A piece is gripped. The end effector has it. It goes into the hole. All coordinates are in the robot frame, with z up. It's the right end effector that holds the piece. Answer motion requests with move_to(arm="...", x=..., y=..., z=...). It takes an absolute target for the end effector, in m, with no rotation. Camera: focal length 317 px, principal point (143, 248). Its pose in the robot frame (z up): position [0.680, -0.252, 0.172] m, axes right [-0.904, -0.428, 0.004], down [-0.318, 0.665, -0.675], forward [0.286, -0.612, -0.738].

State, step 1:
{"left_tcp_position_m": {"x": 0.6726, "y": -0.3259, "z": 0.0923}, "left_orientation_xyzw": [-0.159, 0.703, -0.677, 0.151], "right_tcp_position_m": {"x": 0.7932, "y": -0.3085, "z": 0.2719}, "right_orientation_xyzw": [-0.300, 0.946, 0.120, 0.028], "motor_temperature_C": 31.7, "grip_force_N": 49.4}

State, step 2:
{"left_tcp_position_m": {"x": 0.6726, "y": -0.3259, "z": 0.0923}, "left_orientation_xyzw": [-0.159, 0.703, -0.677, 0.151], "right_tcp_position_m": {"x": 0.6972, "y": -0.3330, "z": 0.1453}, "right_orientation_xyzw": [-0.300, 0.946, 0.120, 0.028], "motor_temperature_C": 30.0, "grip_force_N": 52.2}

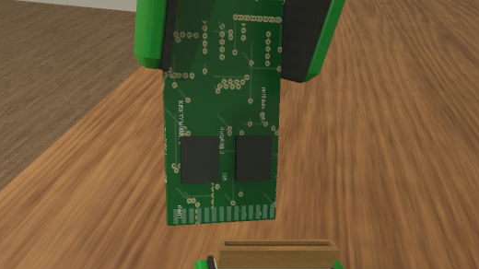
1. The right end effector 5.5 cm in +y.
move_to(arm="right", x=0.6972, y=-0.2780, z=0.1453)

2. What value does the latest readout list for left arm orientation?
[-0.159, 0.703, -0.677, 0.151]
